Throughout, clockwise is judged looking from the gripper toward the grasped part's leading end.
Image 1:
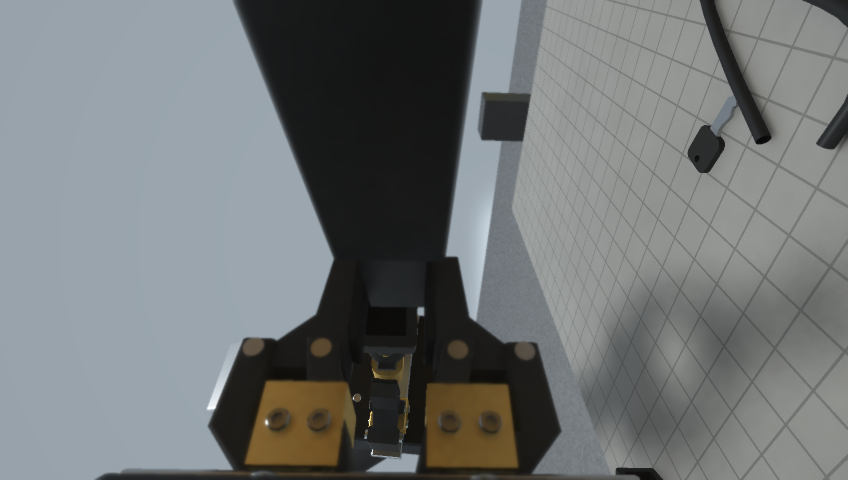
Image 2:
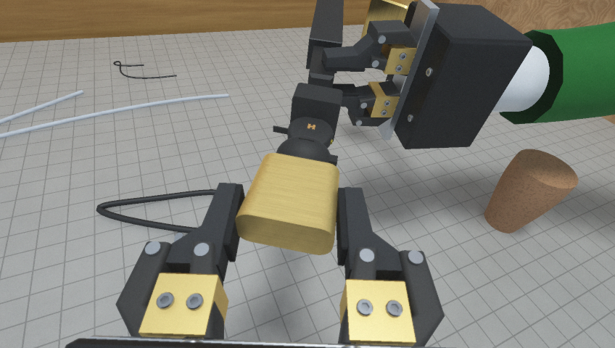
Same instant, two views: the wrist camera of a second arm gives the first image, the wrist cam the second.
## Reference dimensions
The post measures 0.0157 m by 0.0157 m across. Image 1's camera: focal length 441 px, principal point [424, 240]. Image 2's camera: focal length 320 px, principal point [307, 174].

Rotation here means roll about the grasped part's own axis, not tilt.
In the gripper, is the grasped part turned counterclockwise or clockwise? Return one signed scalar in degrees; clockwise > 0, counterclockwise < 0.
5
